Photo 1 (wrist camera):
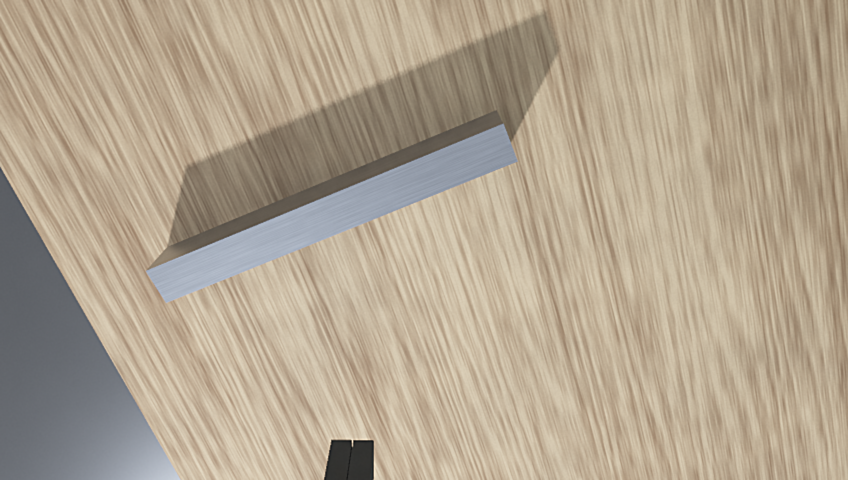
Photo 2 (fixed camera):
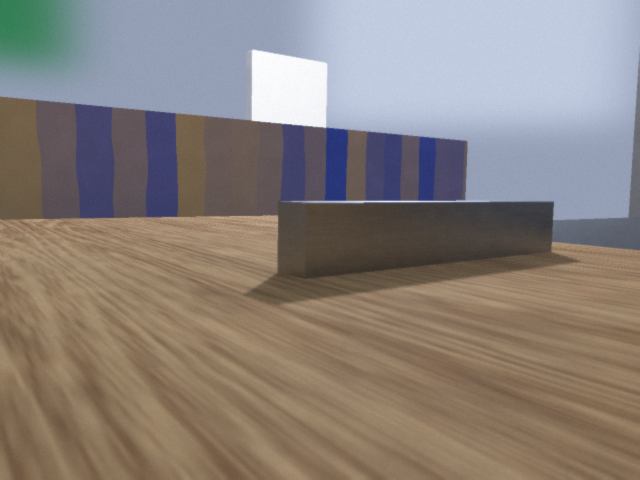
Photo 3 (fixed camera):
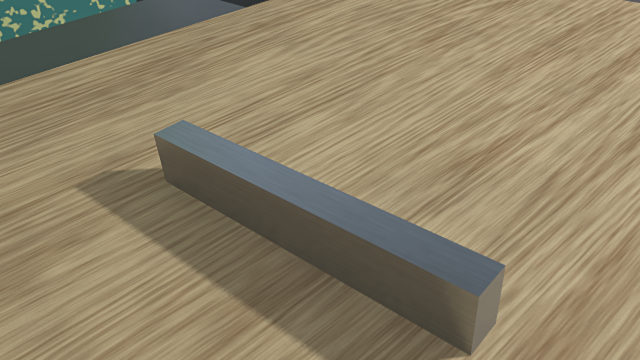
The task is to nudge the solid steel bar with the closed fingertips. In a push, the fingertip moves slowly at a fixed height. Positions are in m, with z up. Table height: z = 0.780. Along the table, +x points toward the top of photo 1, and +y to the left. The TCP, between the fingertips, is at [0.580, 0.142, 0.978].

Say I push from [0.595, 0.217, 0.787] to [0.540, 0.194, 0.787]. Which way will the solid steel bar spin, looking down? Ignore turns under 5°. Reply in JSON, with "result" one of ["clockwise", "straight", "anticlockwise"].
{"result": "anticlockwise"}
